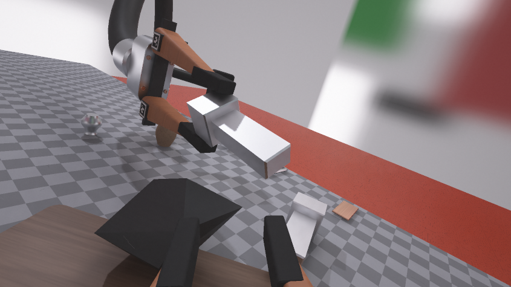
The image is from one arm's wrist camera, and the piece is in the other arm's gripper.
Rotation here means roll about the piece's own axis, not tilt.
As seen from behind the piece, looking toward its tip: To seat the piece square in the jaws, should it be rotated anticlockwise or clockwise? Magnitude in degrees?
anticlockwise, 30.8°

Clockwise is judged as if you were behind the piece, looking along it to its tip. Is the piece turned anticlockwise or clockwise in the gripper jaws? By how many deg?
clockwise, 30.8°

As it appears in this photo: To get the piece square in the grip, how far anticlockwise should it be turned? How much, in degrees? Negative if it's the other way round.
-30.8
